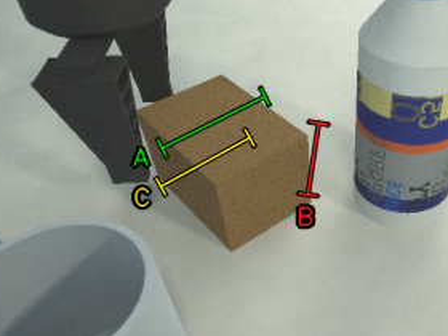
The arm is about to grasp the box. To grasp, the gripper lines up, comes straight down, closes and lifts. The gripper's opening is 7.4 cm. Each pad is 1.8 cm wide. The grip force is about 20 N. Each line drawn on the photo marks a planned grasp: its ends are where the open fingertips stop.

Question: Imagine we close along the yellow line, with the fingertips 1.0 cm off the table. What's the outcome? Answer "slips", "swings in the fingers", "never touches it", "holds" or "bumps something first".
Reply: holds
